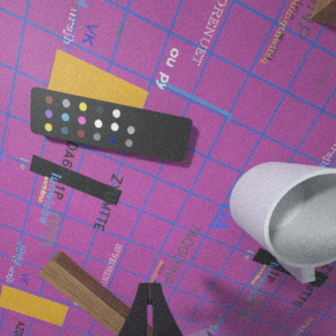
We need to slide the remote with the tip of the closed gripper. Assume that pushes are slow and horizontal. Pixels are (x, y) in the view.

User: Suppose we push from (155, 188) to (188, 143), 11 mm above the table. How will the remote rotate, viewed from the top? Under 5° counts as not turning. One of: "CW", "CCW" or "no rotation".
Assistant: CCW
